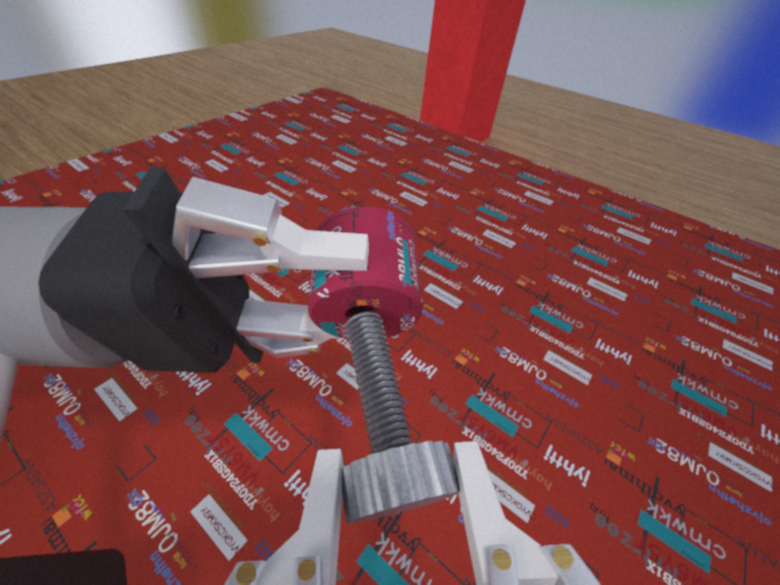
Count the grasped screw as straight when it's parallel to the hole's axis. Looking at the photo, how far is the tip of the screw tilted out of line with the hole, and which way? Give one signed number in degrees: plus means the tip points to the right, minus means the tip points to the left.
-11°
